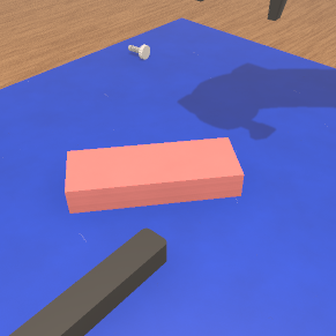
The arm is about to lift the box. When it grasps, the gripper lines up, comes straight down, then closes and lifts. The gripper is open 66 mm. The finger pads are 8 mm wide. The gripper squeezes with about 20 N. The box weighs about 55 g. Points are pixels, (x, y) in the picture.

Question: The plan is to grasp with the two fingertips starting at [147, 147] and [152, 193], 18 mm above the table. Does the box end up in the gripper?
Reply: Yes.
